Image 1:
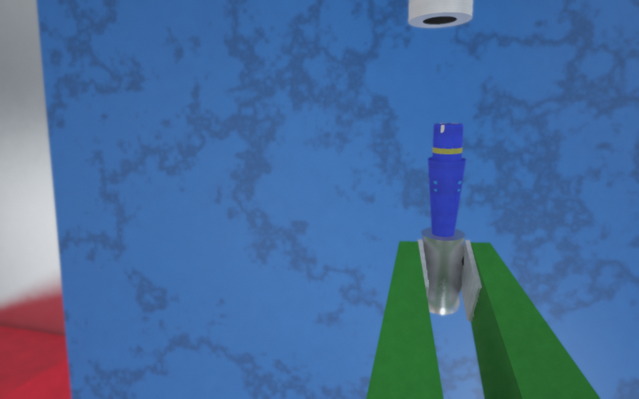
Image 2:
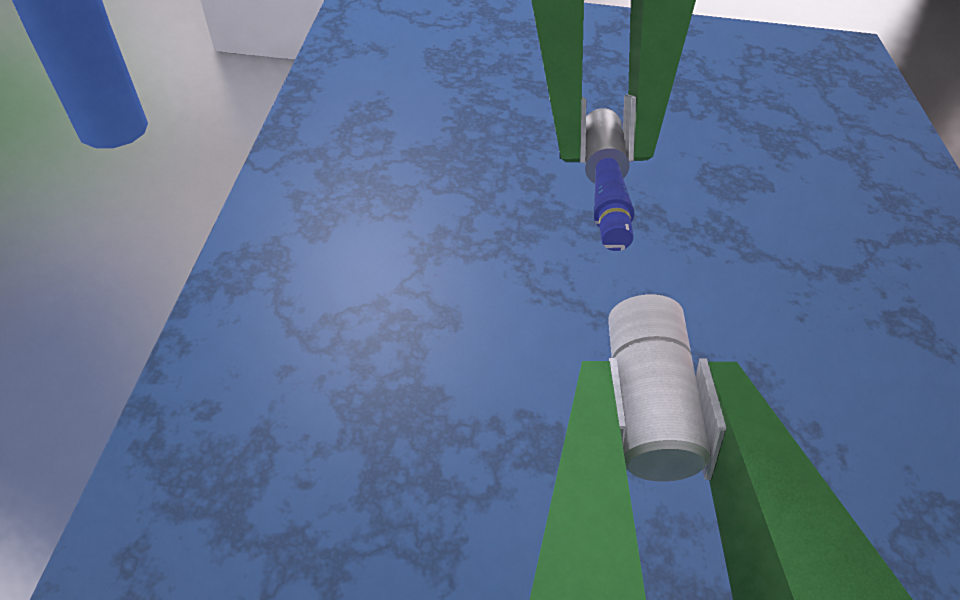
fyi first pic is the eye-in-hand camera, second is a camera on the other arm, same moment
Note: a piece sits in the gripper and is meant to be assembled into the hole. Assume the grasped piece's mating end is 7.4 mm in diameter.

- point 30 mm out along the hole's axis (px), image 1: (435,144)
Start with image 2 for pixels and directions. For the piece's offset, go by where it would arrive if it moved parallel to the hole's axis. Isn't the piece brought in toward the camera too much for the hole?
No
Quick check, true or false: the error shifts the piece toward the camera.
False
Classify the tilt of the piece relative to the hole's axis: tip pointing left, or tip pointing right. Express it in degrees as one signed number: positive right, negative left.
1
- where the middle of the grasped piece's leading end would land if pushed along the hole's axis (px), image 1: (452,22)
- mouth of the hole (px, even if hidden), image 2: (645,318)
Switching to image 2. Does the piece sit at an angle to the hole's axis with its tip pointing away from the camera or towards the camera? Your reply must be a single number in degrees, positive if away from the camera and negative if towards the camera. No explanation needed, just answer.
-5
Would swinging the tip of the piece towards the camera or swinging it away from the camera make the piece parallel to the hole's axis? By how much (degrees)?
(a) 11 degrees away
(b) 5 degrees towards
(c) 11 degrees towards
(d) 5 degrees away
d
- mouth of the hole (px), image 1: (439,20)
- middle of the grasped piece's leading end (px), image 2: (617,239)
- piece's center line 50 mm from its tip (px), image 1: (439,299)
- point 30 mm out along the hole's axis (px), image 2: (631,217)
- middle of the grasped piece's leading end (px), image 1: (448,124)
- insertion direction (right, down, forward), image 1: [-0.01, -0.99, -0.16]
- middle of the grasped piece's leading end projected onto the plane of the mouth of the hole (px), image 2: (627,324)
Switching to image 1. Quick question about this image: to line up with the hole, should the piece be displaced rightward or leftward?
It should be displaced leftward.
